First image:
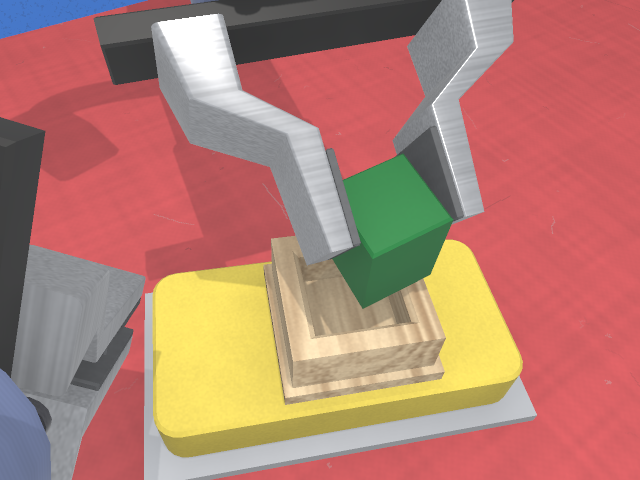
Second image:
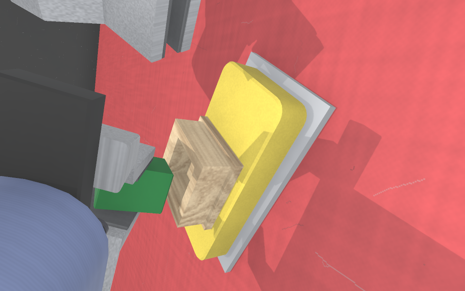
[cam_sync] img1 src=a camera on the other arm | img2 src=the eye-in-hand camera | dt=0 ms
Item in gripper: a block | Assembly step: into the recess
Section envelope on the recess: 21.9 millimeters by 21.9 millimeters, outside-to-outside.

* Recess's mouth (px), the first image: [353, 285]
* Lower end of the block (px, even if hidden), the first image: [376, 261]
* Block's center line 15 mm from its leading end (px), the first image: [383, 228]
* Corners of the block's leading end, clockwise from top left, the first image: [327, 248], [388, 219], [426, 274], [363, 306]
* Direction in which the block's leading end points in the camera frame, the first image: [-0.01, 0.48, 0.88]
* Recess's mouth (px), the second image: [176, 171]
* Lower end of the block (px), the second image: [163, 184]
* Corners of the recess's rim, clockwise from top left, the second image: [175, 136], [192, 168], [177, 207], [163, 173]
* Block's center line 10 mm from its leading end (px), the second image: [140, 181]
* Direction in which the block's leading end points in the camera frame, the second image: [0.84, 0.21, 0.49]
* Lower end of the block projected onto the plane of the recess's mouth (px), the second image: [174, 184]
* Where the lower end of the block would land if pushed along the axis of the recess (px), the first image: [373, 273]
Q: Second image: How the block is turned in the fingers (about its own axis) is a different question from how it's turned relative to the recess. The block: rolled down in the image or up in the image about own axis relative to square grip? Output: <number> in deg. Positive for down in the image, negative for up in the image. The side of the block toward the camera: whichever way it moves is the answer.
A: -8
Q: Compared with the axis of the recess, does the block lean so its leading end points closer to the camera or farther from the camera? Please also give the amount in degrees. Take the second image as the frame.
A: 5 deg closer
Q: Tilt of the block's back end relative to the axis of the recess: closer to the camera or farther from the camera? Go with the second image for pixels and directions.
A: Farther
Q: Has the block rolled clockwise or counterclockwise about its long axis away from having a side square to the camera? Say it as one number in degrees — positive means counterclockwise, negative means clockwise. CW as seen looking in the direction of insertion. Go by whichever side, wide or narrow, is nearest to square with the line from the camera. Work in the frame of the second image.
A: -24
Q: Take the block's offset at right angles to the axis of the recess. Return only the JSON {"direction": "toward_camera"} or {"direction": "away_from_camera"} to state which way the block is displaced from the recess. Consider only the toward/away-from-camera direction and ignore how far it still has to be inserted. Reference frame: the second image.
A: {"direction": "away_from_camera"}
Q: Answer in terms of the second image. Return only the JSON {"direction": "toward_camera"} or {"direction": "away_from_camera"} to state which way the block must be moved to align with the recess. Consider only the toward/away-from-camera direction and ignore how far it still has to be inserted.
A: {"direction": "toward_camera"}
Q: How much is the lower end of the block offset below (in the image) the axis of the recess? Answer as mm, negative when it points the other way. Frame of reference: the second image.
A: +5.7
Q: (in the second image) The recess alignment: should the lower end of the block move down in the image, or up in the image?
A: Up
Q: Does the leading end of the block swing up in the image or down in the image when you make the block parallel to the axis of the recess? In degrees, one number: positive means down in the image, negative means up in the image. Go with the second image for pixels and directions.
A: -10
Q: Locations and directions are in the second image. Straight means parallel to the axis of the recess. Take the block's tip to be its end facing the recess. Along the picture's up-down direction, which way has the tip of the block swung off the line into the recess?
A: Downward
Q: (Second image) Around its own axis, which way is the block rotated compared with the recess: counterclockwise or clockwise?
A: Counterclockwise
